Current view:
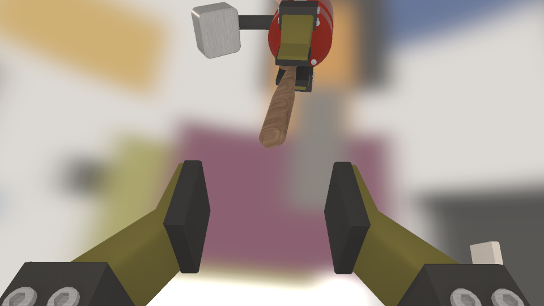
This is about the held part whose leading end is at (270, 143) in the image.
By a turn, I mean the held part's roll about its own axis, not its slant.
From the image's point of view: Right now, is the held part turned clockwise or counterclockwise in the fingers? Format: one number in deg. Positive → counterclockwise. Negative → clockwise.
+26
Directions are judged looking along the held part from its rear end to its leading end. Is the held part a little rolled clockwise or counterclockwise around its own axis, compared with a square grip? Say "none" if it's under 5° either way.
clockwise
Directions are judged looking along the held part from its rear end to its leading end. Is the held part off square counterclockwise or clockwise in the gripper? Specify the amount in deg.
clockwise, 26°
